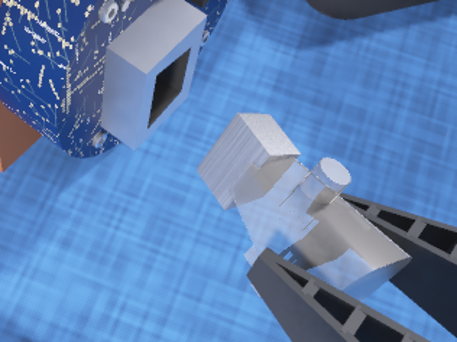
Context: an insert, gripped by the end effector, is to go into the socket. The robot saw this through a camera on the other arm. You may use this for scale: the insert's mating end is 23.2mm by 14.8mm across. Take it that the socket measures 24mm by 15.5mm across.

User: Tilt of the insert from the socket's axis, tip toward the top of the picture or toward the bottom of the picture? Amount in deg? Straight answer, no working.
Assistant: Up, 17 deg

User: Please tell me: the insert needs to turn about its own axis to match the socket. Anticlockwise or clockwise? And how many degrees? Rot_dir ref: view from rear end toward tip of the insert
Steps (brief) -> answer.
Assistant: Across its tip, its midline runs from [214, 163] to [253, 111]
Matched to the socket, that would run from [226, 159] to [241, 115]
So it's rolled about 24° clockwise
=> Anticlockwise, 24 deg

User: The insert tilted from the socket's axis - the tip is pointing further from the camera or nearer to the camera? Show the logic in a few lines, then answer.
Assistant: If it were straight, the insert would be seen about 79° from end-on
It's seen about 66° from end-on
Its rear end leans 79 - 66 = 13° nearer to the camera, so its tip points further from the camera
=> Further

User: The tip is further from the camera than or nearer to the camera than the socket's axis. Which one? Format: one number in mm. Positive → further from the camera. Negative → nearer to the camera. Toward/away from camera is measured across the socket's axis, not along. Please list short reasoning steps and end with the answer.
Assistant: Tip at [233, 138], socket at [169, 86]
Gap along the axis ≈ 24.8 mm
Pushed straight in, it lands at [164, 91]
Its miss has a component of 1.2 px nearer to the camera
Scale that way ≈ 1.04 px/mm
Offset = 1.2 / 1.04 = 1.2 mm
=> -1.2

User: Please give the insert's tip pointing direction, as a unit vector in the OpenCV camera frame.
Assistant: [-0.48, -0.80, 0.35]

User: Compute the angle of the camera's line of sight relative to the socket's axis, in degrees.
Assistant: 72 deg

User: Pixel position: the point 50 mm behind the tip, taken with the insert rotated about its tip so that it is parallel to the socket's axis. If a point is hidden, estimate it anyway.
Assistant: [383, 241]

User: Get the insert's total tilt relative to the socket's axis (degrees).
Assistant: 21 deg
